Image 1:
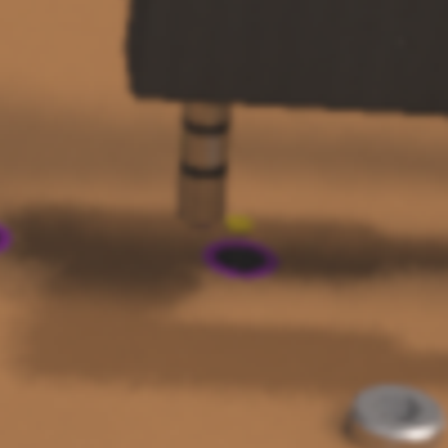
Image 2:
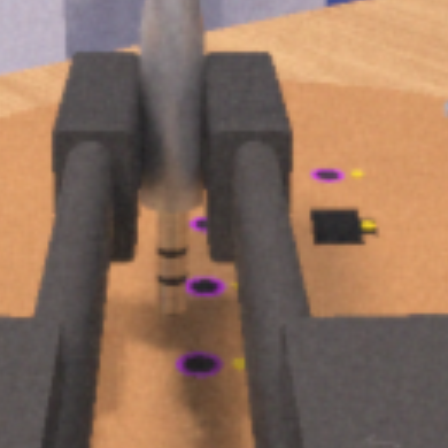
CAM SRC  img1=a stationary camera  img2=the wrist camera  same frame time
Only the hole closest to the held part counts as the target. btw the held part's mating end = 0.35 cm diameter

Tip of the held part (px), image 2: (171, 311)
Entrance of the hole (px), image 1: (240, 259)
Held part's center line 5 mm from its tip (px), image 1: (203, 157)
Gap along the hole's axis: 5 mm
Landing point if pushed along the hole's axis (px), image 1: (192, 279)

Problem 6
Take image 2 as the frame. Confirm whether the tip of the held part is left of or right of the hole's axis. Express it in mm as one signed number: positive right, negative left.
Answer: -3

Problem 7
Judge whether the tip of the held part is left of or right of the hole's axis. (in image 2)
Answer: Left
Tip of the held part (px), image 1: (199, 218)
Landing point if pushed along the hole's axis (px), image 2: (171, 348)

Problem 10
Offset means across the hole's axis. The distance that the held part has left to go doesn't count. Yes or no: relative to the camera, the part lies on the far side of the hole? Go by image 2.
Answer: Yes

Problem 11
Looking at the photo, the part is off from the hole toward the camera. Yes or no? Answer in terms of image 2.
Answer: No
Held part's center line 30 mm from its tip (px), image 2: (172, 64)
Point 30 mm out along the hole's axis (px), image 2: (202, 124)

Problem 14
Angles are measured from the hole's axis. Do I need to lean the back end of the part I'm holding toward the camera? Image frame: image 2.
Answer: Yes.

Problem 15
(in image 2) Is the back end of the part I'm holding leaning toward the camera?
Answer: No.
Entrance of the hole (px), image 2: (199, 364)
